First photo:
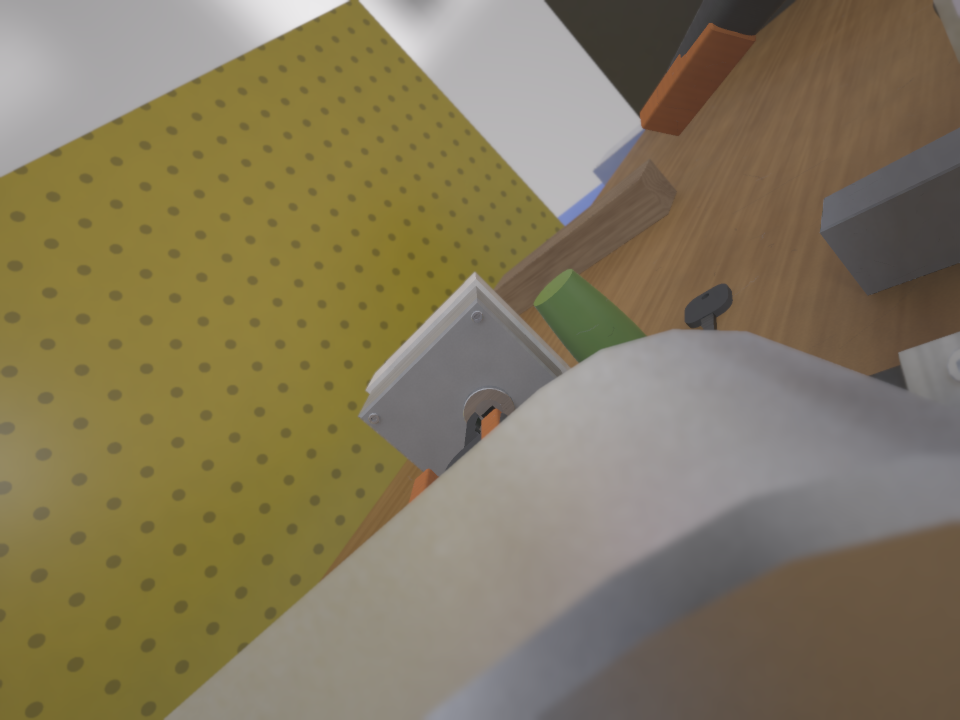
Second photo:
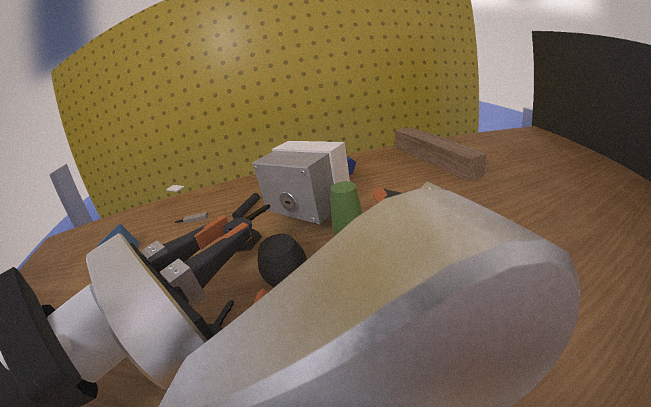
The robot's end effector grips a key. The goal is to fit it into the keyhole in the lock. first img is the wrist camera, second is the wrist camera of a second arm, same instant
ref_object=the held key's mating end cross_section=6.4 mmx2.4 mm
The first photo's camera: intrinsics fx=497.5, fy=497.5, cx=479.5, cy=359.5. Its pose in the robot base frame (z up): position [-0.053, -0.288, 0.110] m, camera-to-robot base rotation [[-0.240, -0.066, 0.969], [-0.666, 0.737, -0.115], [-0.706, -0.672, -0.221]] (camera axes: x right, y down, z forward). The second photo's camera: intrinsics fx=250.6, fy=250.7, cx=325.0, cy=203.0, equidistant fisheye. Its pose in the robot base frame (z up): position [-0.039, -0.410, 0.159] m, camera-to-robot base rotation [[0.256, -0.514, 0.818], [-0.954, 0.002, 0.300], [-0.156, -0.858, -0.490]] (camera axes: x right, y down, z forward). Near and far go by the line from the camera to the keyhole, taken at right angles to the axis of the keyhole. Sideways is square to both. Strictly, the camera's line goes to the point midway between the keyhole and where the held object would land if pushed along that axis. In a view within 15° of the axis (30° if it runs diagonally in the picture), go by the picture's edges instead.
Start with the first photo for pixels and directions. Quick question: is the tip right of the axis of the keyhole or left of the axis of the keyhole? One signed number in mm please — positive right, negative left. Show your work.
Tip at x=475, y=415, keyhole at x=489, y=412
Gap along the axis ≈ 25.1 mm
Pushed straight in, it lands at x=474, y=392
Its miss has a component of 13.0 px left
Scale that way ≈ 2.27 px/mm
Offset = 13.0 / 2.27 = 5.7 mm
Final answer: -5.7

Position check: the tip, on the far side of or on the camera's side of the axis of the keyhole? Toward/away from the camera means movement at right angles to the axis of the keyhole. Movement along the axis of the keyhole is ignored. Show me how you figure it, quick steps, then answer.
The first photo: tip at x=475, y=415, keyhole at x=489, y=412
The second photo: tip at x=269, y=205, keyhole at x=287, y=202
Let g be the gap along the axis, d the offset away from the first photo's camera, and s the offset to the right in the first photo
s ≈ -5.7 mm
In the first photo it looks 0.6 mm out along the axis: 0.39 g + 0.92 d + 0.03 s = 0.6
In the second photo it looks 15.2 mm out along the axis: 0.8 g + 0.58 d - 0.15 s = 15.2
Solving: g = 25.0 mm, d = -9.8 mm
Final answer: Camera's side

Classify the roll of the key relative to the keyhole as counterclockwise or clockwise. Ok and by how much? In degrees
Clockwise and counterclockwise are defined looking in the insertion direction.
1° clockwise

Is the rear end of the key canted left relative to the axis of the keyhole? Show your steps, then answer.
Tip at x=475, y=415
20 mm back along its center line: x=473, y=435
If it were straight, that would be at x=476, y=438
The difference has a component of 2.1 px left
At about 2.86 px/mm, that's 2.1 / 2.86 = 0.7 mm
Its rear end leans asin(0.7 / 20) = 2° that way, so its tip points right
Final answer: Yes
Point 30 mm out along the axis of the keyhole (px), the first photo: x=492, y=443
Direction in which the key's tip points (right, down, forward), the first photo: [0.02, -0.25, 0.97]
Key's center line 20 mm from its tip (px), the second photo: x=253, y=215
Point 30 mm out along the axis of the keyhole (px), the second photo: x=267, y=218
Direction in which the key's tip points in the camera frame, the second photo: [0.54, -0.44, 0.72]
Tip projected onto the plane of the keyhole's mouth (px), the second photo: x=286, y=192

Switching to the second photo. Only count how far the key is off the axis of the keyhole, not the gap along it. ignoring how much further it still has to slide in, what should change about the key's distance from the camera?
make it farther

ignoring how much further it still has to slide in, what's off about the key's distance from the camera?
it's too close
